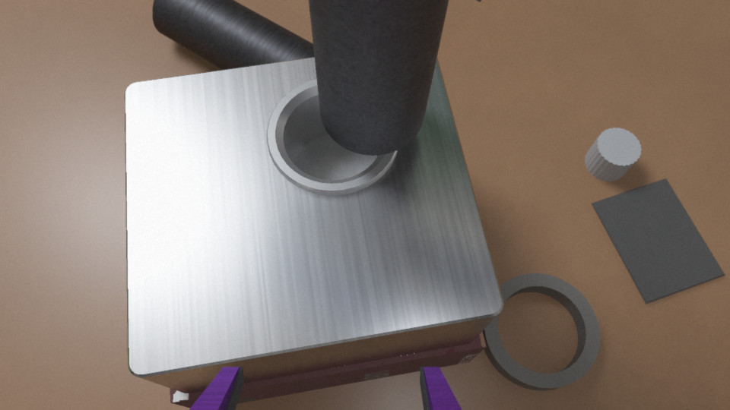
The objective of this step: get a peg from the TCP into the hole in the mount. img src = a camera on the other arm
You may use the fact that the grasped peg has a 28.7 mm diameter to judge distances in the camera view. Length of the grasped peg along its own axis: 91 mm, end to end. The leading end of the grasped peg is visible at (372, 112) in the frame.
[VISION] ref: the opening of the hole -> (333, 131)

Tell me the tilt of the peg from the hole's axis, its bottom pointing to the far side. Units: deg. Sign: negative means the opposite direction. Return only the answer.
1
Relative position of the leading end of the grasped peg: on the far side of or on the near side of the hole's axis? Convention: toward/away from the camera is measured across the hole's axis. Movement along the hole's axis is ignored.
Far side
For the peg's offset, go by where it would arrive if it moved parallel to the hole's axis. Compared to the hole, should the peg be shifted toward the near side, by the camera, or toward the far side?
Toward the near side, 1.8 mm.
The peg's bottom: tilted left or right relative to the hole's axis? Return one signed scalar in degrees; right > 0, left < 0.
-1
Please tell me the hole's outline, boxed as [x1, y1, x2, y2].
[282, 88, 384, 176]
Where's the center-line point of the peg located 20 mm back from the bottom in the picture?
(374, 69)
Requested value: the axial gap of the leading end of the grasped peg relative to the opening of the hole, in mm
6.2
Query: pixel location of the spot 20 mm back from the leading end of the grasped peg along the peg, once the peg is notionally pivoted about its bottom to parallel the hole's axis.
(373, 68)
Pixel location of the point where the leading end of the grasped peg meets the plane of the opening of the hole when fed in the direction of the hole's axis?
(372, 124)
